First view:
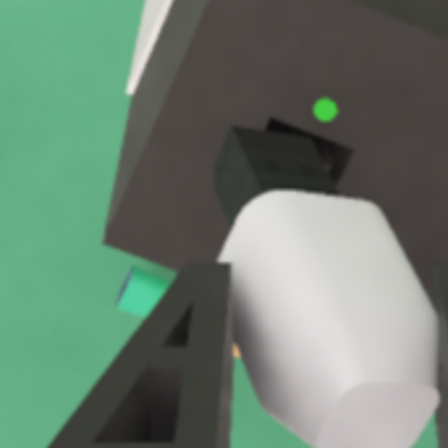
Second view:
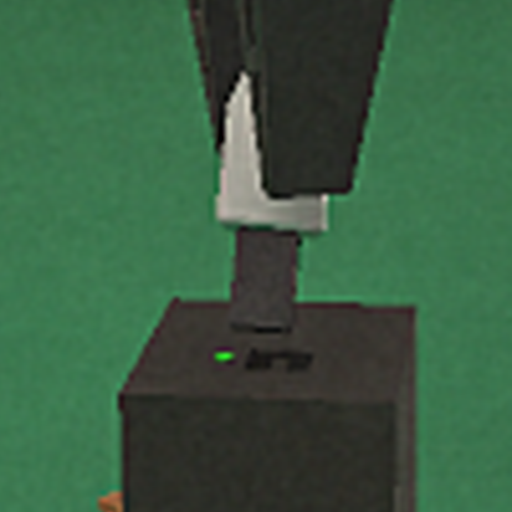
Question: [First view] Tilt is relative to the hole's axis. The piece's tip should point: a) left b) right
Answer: b

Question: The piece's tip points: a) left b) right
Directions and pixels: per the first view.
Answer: a

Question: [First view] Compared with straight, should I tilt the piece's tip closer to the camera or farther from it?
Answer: Farther from the camera.

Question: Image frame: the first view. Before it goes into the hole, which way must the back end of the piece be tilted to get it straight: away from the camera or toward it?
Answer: The back end must be tilted 12° toward the camera.

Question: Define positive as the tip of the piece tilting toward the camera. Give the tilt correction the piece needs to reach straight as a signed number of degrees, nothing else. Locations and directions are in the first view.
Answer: -12

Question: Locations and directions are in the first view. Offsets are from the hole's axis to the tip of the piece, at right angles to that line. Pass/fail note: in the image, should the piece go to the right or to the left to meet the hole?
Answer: To the right

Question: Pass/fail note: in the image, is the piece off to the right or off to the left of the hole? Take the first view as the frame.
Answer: Off to the left

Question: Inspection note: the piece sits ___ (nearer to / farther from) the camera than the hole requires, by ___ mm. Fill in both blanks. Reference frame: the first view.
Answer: Nearer to, 3.3 mm

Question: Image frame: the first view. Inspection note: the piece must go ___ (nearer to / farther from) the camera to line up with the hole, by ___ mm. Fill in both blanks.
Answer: Farther from, 3.3 mm

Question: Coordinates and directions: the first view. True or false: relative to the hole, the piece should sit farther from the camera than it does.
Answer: True
